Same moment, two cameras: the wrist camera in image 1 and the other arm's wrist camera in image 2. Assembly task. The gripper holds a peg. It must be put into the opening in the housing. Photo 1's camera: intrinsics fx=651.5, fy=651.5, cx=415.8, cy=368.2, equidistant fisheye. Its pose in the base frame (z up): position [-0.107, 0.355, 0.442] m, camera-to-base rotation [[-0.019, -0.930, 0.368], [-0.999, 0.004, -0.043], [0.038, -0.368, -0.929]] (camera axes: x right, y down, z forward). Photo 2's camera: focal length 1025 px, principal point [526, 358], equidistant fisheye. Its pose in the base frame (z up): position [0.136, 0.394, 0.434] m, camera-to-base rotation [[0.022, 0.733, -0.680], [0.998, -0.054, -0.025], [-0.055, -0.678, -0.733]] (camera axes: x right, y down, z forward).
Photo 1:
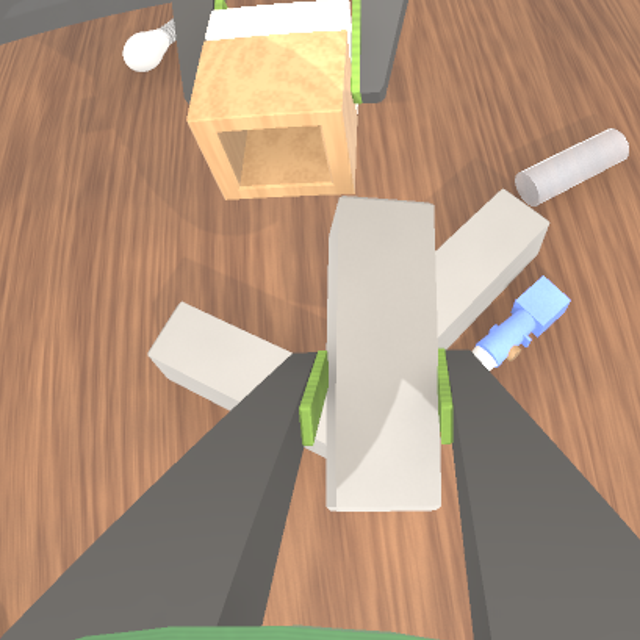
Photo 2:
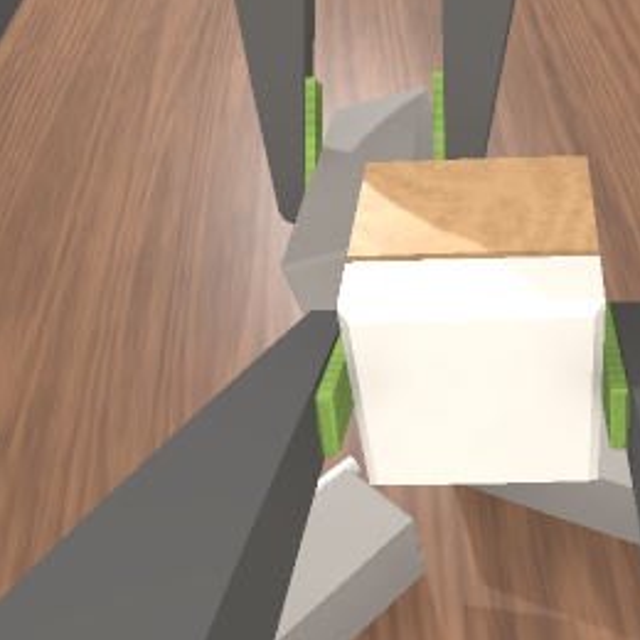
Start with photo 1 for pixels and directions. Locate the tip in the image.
[378, 217]
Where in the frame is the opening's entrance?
[276, 159]
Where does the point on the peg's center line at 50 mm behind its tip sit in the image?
[379, 403]
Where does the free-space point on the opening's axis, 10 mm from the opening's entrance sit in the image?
[272, 193]
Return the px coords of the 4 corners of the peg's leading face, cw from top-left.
[343, 195], [428, 202], [409, 235], [333, 230]
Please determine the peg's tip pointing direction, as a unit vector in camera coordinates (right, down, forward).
[-0.02, -0.98, 0.21]
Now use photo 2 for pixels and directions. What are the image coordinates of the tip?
[358, 305]
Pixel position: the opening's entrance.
[481, 246]
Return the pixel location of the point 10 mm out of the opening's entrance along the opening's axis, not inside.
[482, 215]
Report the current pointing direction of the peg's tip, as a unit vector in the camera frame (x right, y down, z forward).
[0.02, 0.61, -0.79]
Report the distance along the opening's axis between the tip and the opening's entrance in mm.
7 mm
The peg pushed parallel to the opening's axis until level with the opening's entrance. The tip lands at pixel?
[354, 329]
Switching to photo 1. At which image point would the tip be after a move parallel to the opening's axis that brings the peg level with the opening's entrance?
[379, 193]
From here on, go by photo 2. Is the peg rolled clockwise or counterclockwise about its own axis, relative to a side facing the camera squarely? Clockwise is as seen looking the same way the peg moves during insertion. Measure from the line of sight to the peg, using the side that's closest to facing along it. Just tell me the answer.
clockwise
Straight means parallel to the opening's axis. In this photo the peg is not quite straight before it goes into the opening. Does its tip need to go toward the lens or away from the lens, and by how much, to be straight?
Away from the lens, 5°
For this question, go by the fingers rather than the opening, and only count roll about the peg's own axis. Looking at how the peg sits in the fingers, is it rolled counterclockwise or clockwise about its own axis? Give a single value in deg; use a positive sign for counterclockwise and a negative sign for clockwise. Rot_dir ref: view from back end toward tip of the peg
-13
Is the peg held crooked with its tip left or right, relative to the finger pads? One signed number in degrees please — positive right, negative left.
0
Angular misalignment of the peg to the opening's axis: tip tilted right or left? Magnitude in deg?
left, 1 degree
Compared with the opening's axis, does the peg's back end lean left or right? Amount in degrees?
right, 1 degree
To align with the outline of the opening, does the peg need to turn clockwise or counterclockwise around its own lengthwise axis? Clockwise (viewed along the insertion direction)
counterclockwise
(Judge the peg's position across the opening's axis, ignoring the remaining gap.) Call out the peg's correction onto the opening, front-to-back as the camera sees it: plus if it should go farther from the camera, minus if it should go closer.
-22 mm
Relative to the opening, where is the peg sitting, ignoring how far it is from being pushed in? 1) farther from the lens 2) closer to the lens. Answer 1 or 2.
1
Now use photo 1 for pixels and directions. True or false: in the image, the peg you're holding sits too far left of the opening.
False
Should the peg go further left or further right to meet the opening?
left
